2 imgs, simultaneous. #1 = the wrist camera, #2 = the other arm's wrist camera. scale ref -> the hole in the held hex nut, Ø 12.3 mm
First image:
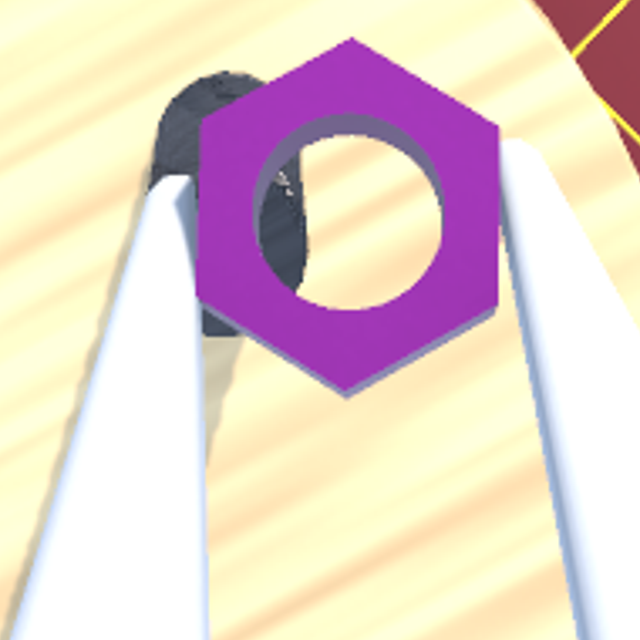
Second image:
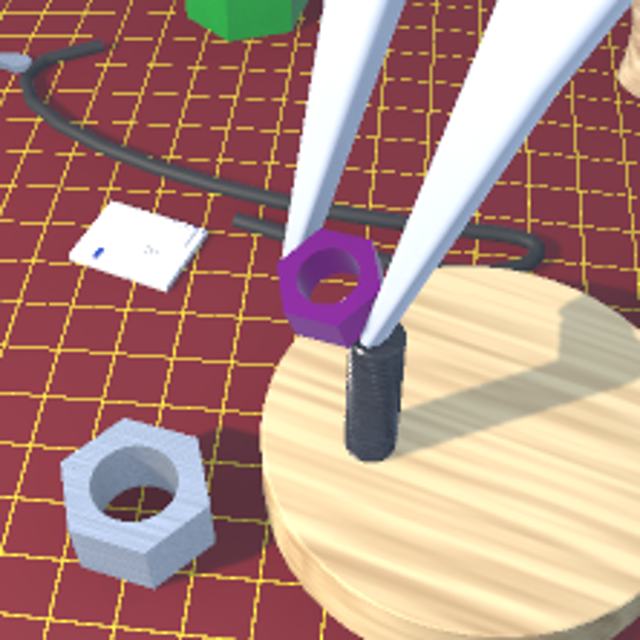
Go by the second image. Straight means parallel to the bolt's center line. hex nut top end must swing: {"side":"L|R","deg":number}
{"side":"R","deg":13}
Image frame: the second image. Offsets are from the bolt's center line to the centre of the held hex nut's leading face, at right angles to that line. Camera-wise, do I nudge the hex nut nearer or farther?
nearer
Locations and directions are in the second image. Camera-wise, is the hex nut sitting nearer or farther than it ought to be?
farther
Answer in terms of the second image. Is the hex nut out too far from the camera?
Yes
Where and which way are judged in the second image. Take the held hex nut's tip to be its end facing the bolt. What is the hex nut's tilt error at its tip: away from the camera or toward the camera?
The tip is off by 15° away from the camera.
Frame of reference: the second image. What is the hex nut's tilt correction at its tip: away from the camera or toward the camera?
The tip needs 15° toward the camera.
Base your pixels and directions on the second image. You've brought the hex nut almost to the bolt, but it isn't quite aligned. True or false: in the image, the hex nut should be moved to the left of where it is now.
False
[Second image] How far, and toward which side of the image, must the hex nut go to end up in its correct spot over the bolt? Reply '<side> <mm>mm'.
right 7.9mm
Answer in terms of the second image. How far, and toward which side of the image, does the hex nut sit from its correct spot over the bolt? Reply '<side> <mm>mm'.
left 7.9mm
